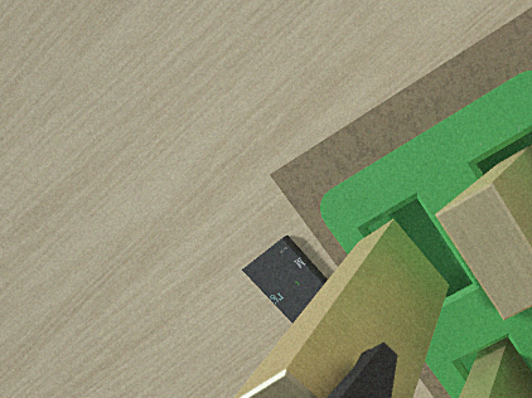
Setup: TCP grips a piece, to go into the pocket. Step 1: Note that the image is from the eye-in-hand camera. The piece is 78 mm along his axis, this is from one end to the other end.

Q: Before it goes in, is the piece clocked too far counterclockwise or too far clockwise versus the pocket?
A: counterclockwise
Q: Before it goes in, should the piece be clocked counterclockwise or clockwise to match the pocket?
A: clockwise
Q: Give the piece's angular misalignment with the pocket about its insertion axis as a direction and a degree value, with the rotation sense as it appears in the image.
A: anticlockwise 3 deg
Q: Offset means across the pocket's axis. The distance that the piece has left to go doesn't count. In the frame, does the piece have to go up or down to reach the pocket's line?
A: It has to go down in the frame.
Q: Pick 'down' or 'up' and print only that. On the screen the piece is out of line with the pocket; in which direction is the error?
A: up
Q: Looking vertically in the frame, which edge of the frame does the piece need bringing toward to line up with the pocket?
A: The bottom edge
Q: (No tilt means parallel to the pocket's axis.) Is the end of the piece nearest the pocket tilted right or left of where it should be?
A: left
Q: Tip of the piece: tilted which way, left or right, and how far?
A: 6° to the left
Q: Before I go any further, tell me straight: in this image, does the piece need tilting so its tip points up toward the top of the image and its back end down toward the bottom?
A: No
